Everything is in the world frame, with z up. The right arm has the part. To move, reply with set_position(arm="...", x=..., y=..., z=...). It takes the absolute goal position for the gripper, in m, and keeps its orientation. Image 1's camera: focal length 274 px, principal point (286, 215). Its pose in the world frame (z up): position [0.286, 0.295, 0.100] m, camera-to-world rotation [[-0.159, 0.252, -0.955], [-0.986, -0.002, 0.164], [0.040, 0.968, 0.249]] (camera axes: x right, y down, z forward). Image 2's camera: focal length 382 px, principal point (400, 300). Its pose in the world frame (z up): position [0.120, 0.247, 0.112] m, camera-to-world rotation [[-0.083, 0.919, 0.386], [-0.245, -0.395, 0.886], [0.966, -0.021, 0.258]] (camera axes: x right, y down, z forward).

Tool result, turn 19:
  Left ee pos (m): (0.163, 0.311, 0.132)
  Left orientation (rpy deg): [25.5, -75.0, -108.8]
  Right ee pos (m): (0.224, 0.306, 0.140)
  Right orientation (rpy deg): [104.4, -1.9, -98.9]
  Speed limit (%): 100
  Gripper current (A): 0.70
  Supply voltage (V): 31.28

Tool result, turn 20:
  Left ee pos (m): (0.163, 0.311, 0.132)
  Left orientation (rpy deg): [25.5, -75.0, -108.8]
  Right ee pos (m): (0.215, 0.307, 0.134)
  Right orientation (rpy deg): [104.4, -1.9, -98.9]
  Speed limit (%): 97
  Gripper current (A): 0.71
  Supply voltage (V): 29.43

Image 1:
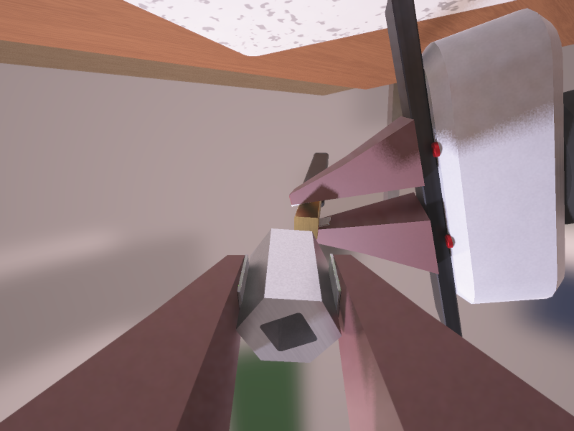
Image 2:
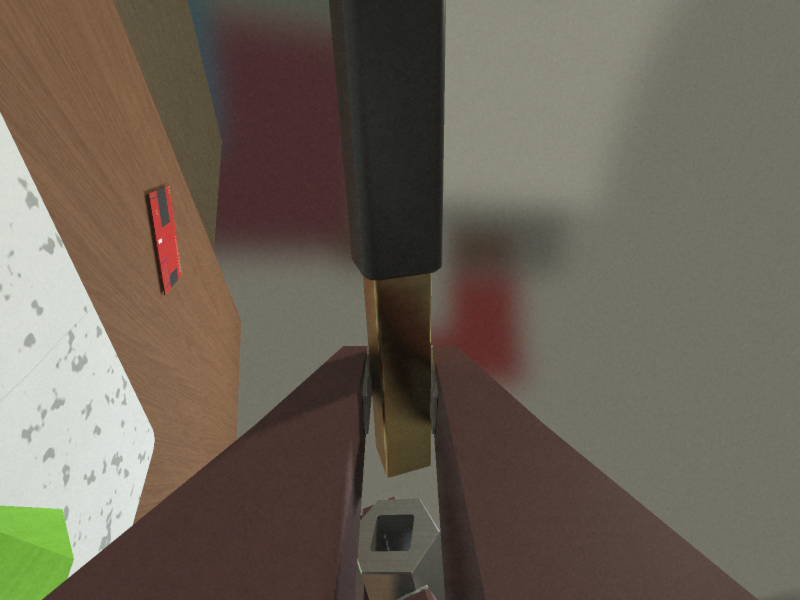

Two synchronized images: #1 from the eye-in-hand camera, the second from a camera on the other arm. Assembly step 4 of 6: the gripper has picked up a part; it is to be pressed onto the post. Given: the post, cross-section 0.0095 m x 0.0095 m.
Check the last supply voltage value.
29.43 V

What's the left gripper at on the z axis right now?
0.132

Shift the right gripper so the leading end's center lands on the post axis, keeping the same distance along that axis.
set_position(arm="right", x=0.215, y=0.304, z=0.137)
